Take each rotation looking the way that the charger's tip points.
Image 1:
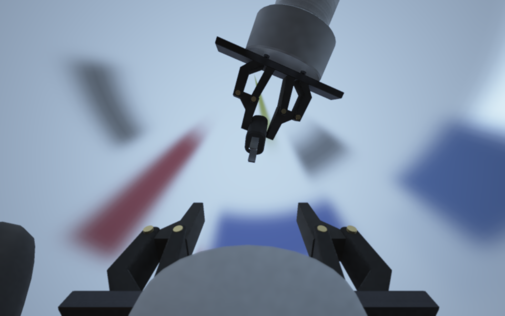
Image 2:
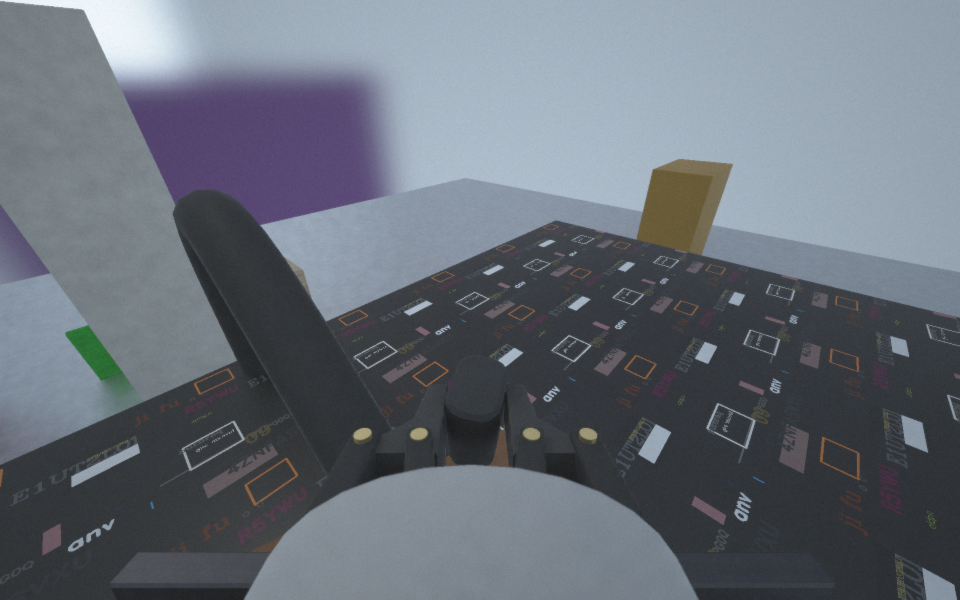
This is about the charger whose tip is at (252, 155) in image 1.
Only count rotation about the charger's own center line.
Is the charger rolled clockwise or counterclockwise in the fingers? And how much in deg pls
Clockwise, 14 deg

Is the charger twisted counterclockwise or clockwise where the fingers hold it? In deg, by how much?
Clockwise, 14 deg
